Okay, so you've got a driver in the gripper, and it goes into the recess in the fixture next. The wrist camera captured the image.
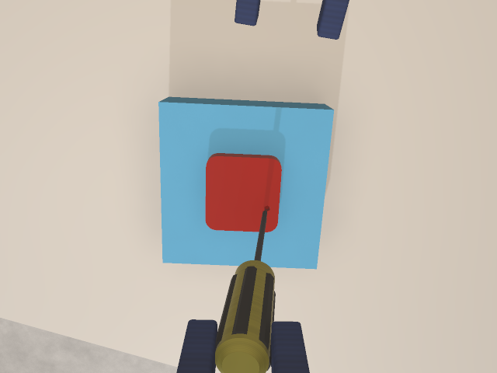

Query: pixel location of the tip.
(265, 212)
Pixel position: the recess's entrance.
(267, 208)
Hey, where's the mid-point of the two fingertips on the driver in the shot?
(244, 337)
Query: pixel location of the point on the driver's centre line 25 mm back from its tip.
(262, 229)
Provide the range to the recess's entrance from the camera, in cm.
25.6 cm
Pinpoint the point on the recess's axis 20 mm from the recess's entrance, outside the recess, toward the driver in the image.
(268, 220)
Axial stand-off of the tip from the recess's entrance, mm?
1.7 mm
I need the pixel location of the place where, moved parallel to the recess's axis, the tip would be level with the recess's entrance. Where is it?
(264, 211)
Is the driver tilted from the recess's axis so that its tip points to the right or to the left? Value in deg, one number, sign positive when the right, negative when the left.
+6
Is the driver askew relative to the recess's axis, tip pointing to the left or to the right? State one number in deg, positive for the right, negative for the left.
+6
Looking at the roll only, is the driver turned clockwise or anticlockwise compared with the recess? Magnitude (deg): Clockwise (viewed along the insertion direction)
Hard to tell from this view: probably between 10 deg clockwise and 39 deg anticlockwise. I'd look again from closer, or from another side.
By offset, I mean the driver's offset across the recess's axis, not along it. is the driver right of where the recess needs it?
no
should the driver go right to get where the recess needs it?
yes
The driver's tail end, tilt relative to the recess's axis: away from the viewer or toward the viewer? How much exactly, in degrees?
0 deg
